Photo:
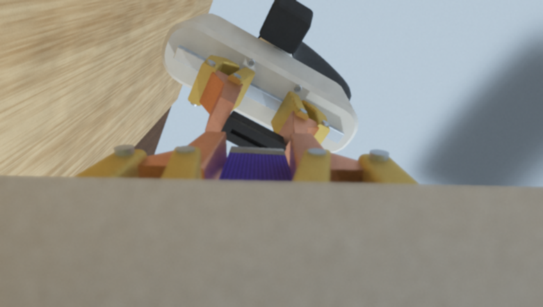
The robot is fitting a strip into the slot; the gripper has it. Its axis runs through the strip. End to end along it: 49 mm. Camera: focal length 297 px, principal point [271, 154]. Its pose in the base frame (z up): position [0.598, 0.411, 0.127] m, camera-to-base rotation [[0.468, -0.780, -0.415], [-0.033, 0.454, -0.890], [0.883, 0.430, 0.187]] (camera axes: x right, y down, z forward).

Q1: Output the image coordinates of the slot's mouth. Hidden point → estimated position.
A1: [252, 142]
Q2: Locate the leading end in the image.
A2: [257, 148]
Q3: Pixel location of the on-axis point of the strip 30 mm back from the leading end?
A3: [257, 170]
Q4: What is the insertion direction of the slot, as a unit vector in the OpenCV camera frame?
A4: [-0.02, -0.29, 0.96]
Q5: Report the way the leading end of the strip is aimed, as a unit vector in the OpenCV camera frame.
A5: [-0.04, -0.26, 0.97]
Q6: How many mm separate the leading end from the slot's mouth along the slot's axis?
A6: Hard to tell when looking along the axis: probably 12 to 27 mm. A side view would settle it.
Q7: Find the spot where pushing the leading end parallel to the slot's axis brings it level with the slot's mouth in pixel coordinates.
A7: [258, 140]
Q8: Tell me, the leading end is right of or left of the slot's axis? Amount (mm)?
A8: Right, 2.5 mm
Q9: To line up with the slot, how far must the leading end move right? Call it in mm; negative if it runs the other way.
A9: -2.5
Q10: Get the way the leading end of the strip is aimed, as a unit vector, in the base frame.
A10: [-0.22, -0.97, 0.03]
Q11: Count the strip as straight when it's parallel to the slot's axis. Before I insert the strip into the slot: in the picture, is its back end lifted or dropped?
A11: Lifted
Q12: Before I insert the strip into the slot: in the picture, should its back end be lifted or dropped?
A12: Dropped
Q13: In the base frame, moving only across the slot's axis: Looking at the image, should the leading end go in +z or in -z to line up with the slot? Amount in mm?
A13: -z, 1.9 mm
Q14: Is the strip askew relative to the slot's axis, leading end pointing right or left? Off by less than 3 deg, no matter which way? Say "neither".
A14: neither
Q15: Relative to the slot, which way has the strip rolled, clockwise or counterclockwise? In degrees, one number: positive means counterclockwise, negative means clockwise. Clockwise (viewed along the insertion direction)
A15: 25
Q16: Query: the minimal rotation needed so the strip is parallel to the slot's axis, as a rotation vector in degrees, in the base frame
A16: [0, 0, 2]
